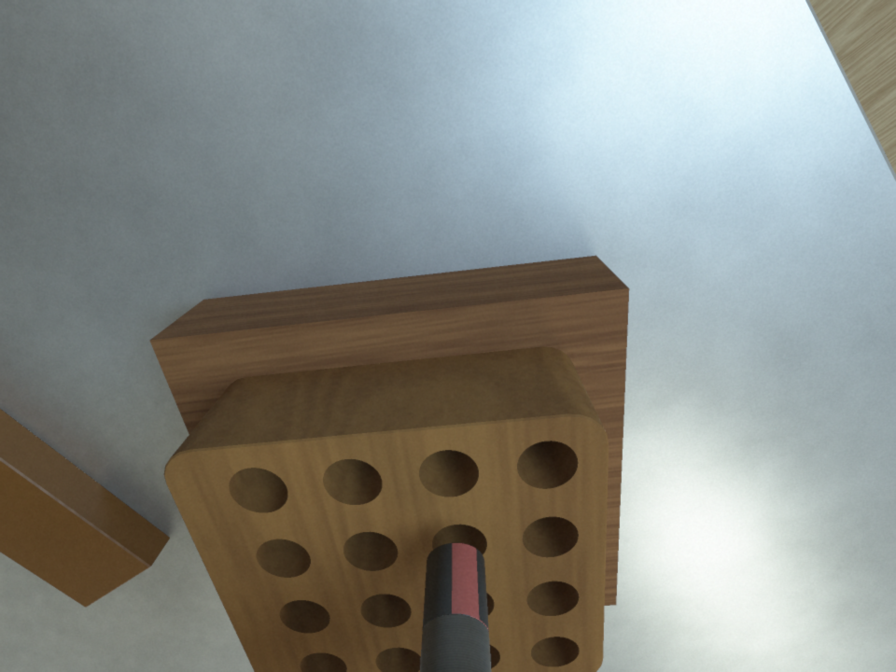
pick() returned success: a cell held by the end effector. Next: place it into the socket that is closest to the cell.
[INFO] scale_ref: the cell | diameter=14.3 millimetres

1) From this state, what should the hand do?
Swing the cell's rear end 4 deg toward the viewer, pivoting on its tip. Move the cell 1 mm to the right and 6 mm away from the viewer. Then slide it straight in.
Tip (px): (455, 561)
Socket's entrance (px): (459, 544)
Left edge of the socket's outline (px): (431, 544)
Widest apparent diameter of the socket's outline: 55 px
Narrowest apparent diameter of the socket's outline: 40 px
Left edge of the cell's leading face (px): (426, 561)
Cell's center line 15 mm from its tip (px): (455, 621)
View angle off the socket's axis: 48 deg
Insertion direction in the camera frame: [0.01, -0.42, 0.91]
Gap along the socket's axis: 10 mm
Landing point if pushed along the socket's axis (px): (455, 529)
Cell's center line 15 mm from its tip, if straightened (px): (456, 619)
